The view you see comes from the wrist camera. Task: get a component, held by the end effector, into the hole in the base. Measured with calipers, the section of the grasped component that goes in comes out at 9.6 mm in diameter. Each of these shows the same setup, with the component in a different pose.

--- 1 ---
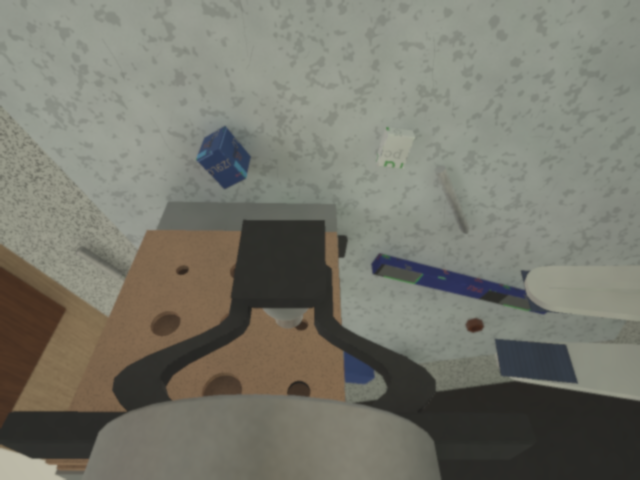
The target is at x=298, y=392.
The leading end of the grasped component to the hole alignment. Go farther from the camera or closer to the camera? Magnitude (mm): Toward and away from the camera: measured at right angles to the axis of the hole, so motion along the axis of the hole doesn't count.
Farther, 0.4 mm
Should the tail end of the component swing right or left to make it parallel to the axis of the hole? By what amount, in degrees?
Right, 1 deg
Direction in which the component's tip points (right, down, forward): [-0.01, 0.61, 0.79]

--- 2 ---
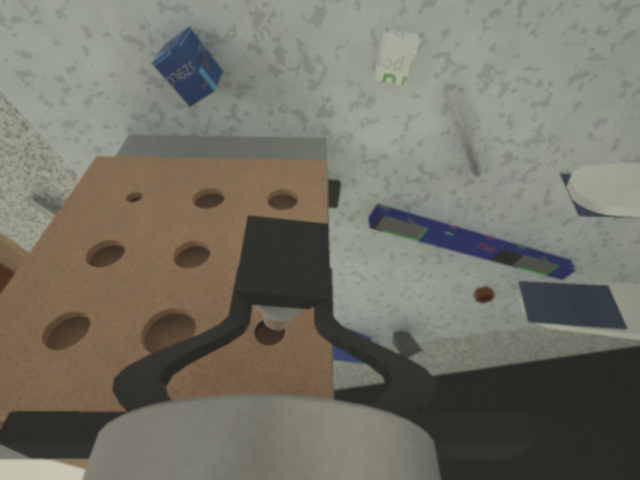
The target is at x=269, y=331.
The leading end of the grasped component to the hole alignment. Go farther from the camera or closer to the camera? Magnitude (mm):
Farther, 1.9 mm
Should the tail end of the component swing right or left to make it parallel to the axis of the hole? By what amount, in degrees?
Left, 7 deg
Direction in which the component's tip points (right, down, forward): [-0.15, 0.64, 0.75]

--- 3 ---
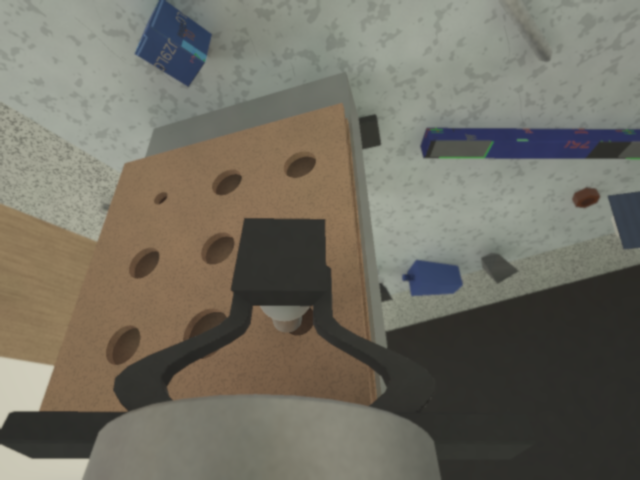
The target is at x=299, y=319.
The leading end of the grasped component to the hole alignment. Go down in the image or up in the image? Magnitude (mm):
Up, 1.0 mm
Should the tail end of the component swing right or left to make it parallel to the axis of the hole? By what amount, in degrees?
Left, 18 deg
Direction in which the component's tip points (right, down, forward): [-0.02, 0.68, 0.74]

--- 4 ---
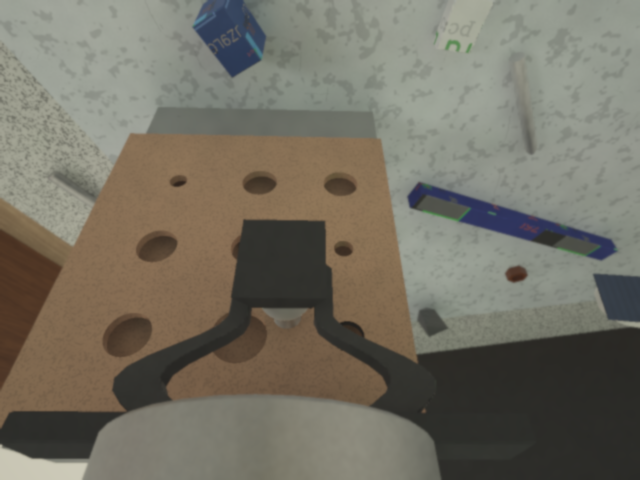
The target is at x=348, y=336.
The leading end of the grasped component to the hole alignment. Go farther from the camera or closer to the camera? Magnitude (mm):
Closer, 5.5 mm
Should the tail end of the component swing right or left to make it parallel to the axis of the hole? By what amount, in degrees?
0 deg
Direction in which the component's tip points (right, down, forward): [-0.03, 0.61, 0.79]

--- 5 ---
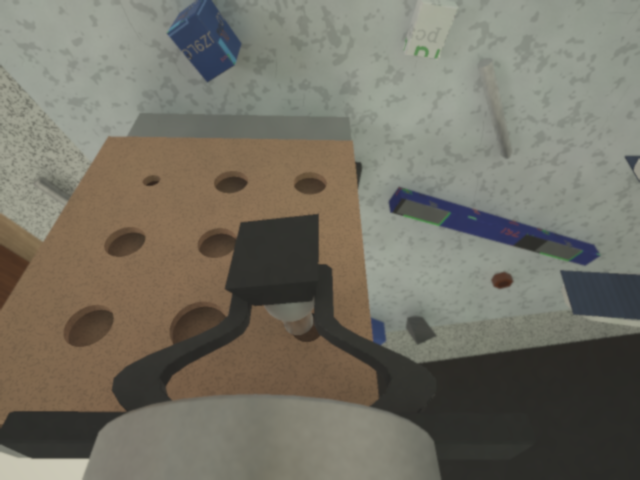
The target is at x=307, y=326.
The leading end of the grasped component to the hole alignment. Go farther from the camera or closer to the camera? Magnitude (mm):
Closer, 0.2 mm
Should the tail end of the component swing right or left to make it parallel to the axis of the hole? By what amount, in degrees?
Right, 9 deg
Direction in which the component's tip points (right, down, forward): [0.14, 0.72, 0.68]

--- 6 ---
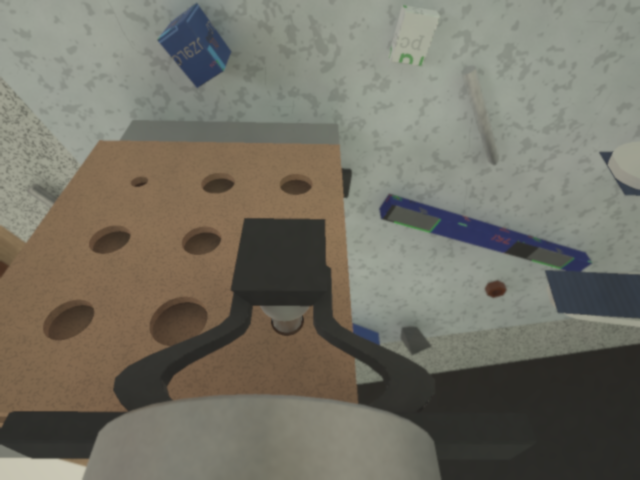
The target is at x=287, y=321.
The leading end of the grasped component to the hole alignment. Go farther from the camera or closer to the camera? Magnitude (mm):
0.0 mm
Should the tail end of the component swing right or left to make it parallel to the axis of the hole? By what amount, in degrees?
0 deg
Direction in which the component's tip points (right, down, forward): [-0.02, 0.68, 0.74]

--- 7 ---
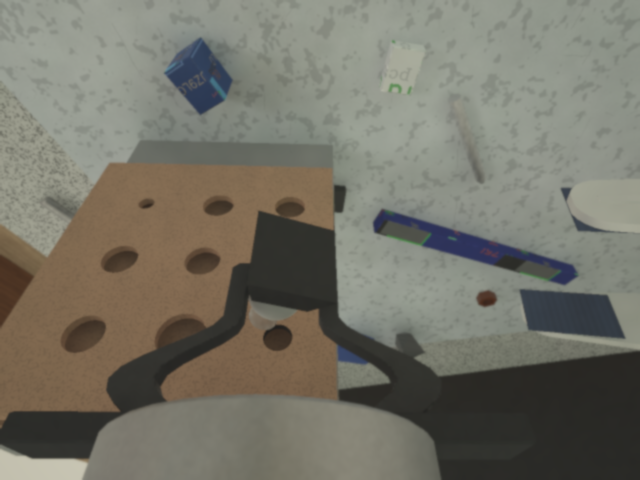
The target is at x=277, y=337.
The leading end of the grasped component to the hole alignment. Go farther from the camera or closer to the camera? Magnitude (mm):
Farther, 2.0 mm
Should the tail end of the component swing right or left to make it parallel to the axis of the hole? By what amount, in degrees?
Left, 19 deg
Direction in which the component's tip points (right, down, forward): [-0.36, 0.62, 0.70]

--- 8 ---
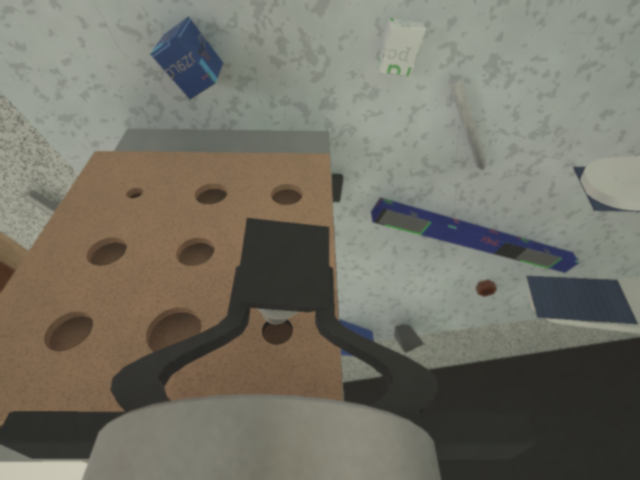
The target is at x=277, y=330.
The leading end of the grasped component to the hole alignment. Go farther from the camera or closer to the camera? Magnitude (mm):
Closer, 2.7 mm
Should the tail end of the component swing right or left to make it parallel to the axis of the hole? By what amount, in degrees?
Left, 7 deg
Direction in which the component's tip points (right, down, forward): [-0.17, 0.54, 0.83]
